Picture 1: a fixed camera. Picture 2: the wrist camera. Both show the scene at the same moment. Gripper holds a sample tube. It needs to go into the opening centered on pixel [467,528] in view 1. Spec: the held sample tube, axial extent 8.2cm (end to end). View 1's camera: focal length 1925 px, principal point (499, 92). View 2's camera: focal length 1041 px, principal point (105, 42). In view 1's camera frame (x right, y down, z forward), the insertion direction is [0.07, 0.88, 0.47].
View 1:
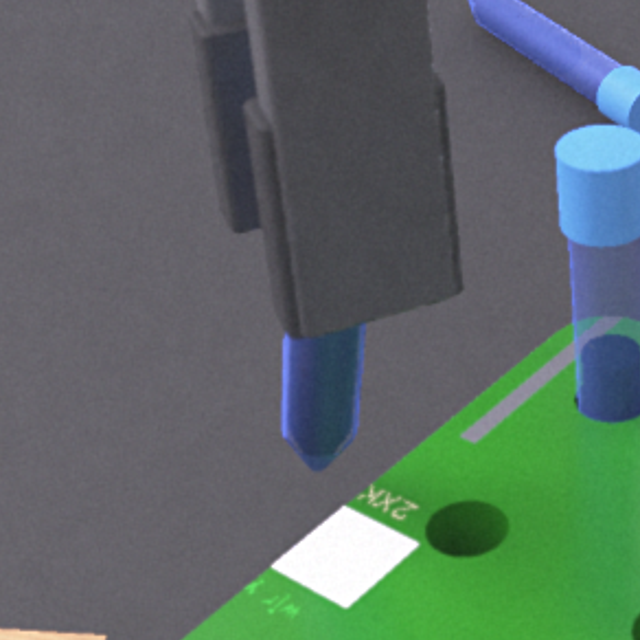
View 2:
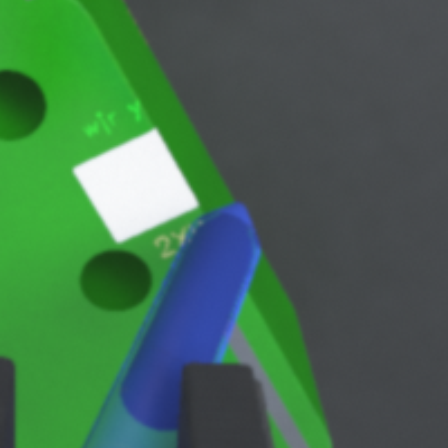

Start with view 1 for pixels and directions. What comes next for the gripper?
Swing the sample tube's tail end 7° to the left and 17° further from the camera, pivoting on its leading end. Move the sample tube 20.7 mm to the right and 14.1 mm nearer to the camera. Then guide it straight in.
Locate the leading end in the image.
(317, 464)
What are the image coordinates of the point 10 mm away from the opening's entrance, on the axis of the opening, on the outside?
(461, 474)
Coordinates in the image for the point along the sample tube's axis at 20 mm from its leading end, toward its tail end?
(322, 383)
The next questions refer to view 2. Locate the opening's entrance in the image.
(116, 281)
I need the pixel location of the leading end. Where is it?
(237, 210)
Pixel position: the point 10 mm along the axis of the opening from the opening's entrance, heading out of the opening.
(116, 316)
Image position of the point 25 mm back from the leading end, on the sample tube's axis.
(198, 302)
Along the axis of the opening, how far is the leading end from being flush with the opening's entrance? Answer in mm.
4.0 mm
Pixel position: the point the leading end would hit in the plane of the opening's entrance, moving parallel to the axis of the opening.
(235, 198)
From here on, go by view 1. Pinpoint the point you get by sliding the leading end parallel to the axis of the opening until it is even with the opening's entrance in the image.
(320, 485)
